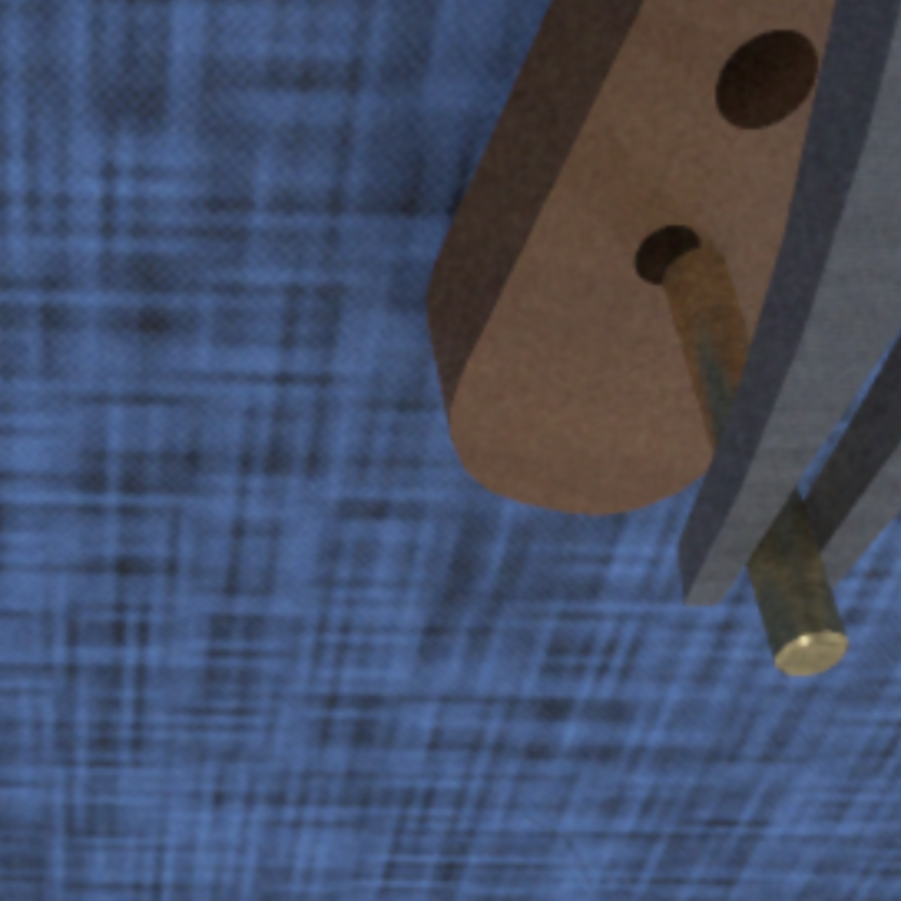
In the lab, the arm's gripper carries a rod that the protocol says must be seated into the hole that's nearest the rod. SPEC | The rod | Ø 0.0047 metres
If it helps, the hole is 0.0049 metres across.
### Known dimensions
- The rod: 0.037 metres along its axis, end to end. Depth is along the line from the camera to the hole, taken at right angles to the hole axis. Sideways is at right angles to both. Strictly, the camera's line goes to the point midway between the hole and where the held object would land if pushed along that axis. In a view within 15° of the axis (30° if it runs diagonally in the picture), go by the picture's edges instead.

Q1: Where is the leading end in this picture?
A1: (693, 270)
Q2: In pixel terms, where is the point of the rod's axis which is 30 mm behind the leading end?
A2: (787, 577)
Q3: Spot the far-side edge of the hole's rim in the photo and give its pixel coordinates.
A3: (677, 280)
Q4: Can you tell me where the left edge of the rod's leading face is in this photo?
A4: (662, 284)
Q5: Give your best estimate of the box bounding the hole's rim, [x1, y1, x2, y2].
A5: [634, 224, 700, 284]
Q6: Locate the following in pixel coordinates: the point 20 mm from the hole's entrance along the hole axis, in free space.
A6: (727, 415)
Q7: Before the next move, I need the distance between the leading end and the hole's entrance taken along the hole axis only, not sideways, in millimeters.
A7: 0.5 mm
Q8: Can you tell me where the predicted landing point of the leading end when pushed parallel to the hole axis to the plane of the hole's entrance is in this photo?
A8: (691, 266)
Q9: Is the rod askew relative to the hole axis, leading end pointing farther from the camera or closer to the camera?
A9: closer
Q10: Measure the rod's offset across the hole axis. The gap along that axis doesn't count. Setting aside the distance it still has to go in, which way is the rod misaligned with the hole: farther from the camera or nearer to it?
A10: Farther
